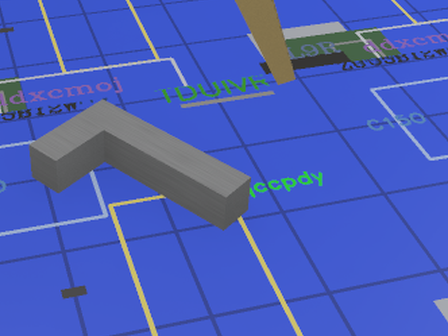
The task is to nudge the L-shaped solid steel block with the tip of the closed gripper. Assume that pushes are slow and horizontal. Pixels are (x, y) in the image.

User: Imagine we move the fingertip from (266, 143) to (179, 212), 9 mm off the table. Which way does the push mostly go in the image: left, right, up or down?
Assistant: left

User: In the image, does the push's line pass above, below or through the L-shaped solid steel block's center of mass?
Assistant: Below it

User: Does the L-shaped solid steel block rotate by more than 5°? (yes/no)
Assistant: yes
